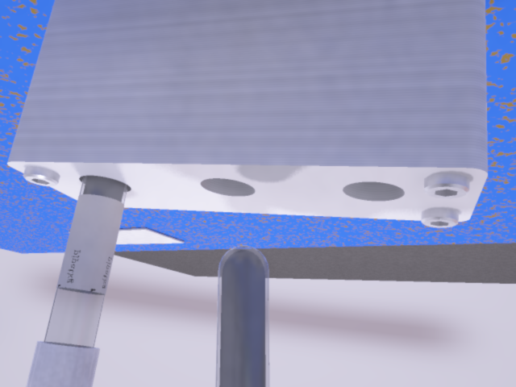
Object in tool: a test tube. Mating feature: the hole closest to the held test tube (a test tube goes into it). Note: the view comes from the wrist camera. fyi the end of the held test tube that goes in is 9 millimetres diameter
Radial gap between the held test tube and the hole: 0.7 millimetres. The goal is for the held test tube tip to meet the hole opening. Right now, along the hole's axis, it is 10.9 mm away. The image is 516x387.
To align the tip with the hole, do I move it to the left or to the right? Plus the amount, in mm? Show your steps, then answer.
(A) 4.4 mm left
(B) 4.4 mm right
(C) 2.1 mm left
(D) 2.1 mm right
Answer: Tip at (243,246), hole at (227,187)
Gap along the axis ≈ 10.9 mm
Pushed straight in, it lands at (251,189)
Its miss has a component of 23.6 px to the right
Scale that way ≈ 5.35 px/mm
Offset = 23.6 / 5.35 = 4.4 mm
So: A
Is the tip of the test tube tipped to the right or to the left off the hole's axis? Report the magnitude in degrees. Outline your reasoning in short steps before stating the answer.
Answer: Tip at (243,246)
20 mm back along its center line: (242,363)
If it were straight, that would be at (228,362)
The difference has a component of 14.5 px to the right
At about 5.96 px/mm, that's 14.5 / 5.96 = 2.4 mm
Its back end leans asin(2.4 / 20) = 7° that way, so its tip points to the left
So: Left, 7°
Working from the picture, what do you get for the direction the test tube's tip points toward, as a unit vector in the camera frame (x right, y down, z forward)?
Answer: [0.00, -0.95, 0.31]
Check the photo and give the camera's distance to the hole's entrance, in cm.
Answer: 9.4 cm
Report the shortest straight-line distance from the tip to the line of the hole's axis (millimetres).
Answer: 4.6 mm
